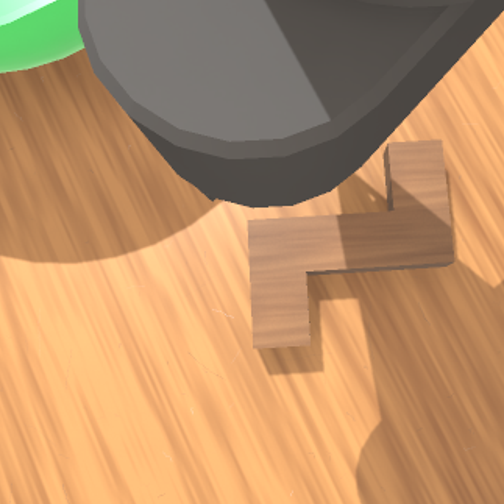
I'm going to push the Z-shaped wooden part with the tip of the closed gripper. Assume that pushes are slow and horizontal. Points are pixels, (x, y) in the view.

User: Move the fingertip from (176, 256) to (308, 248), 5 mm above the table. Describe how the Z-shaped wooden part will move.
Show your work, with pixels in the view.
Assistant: In the view, it goes mostly right.
The center of mass is at (349, 244).
The push's line passes through the center of mass.
Pushing right, through the center of mass, slides it with almost no turn.
Answer: It slides along with almost no turn.
